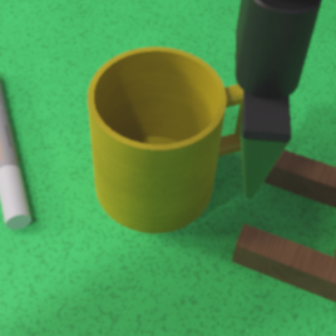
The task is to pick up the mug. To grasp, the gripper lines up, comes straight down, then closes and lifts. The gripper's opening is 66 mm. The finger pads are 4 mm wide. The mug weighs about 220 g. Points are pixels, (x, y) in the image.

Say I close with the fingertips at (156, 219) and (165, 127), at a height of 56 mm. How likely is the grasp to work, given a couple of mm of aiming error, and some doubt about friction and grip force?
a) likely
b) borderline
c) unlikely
a
